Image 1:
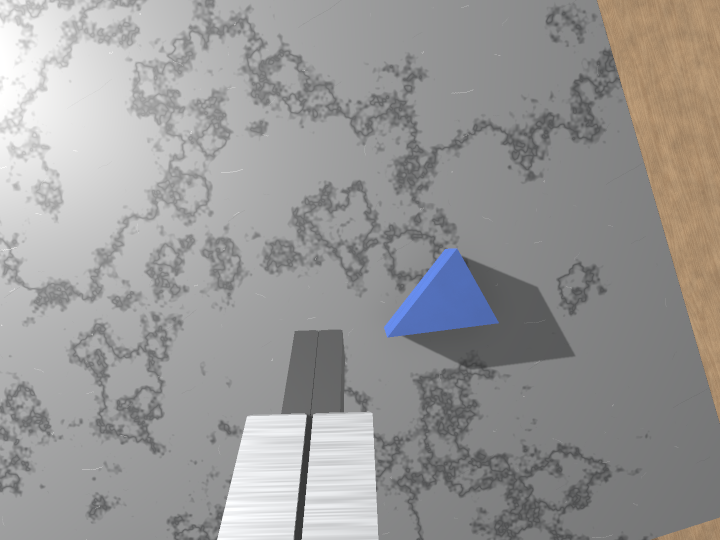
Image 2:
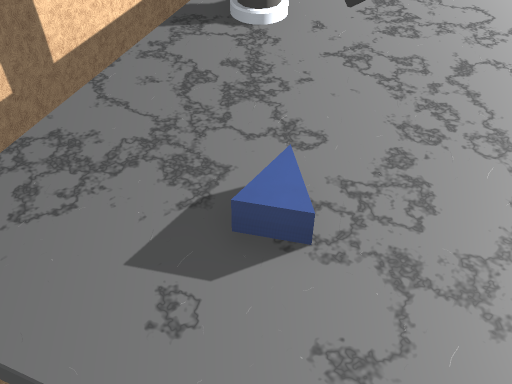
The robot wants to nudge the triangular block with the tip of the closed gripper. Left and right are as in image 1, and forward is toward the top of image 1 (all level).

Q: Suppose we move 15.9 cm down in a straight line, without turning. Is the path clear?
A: Yes
